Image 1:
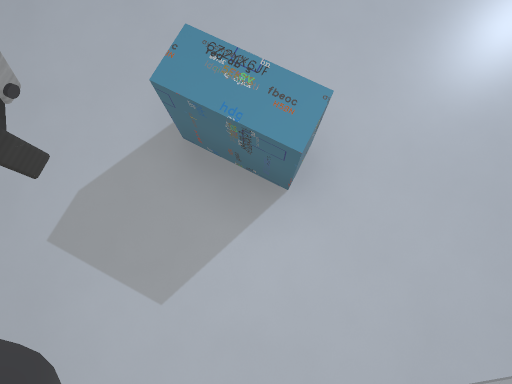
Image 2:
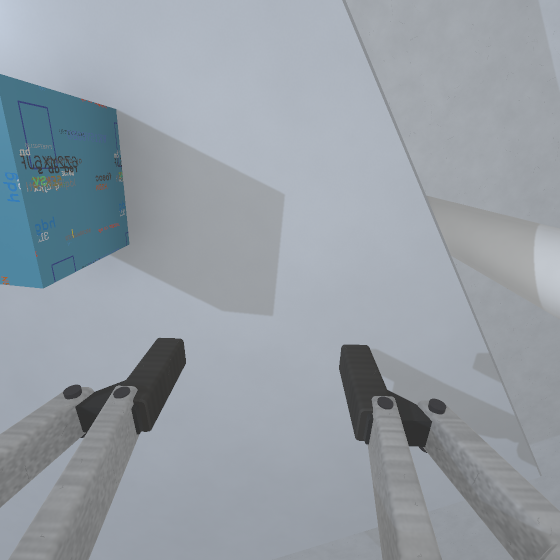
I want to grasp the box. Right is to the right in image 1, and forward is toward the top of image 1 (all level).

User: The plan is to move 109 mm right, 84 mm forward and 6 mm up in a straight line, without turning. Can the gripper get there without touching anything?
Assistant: Yes.
